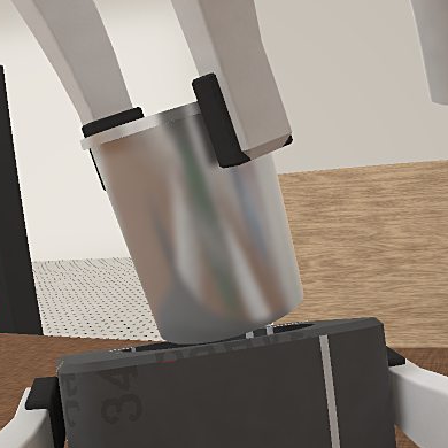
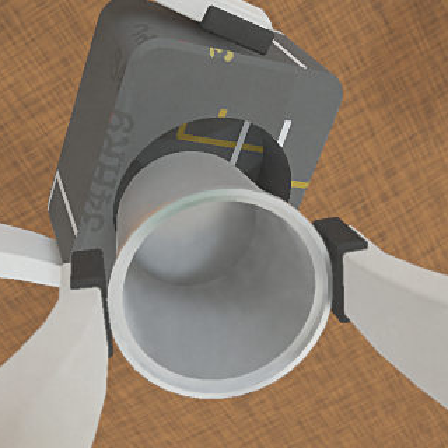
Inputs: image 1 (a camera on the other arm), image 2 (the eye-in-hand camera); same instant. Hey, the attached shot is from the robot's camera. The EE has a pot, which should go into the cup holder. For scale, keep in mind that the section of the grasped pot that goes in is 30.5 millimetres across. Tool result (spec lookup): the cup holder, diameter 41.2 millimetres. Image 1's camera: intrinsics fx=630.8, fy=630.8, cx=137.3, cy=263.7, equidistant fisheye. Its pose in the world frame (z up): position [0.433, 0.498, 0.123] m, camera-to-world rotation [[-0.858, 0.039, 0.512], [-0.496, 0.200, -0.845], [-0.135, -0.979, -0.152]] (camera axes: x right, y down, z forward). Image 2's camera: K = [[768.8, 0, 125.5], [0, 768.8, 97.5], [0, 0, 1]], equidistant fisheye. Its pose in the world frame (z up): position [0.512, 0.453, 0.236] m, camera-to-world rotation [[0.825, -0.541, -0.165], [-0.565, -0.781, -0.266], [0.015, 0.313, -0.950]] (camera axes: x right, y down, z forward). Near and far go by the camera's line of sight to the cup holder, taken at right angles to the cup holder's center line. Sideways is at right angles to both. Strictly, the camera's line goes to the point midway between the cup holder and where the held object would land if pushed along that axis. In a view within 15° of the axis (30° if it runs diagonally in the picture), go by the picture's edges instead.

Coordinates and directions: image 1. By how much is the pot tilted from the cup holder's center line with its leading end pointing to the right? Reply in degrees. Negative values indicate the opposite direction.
8

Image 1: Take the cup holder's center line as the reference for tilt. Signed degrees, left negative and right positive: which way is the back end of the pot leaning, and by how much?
-8°

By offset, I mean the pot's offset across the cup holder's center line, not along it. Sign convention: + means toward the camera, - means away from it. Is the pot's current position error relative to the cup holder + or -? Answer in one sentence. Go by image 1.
The error is +.

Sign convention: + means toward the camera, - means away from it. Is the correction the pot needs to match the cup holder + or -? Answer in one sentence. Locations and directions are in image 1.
The correction is -.

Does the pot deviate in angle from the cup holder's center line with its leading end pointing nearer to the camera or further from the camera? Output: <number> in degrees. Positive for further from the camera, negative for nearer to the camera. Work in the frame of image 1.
17

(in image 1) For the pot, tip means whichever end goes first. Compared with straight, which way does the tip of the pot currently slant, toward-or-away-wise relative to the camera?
Away from the camera
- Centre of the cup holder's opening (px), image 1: [217, 337]
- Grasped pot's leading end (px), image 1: [231, 311]
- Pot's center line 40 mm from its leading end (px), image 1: [173, 121]
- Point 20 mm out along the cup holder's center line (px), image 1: [204, 244]
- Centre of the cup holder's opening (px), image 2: [205, 202]
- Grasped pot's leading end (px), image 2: [188, 221]
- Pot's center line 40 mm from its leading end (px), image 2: [221, 295]
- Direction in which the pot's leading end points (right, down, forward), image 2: [-0.05, -0.15, 0.99]
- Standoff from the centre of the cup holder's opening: 5 mm
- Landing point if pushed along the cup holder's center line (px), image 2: [181, 209]
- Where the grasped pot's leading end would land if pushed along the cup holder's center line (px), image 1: [234, 336]
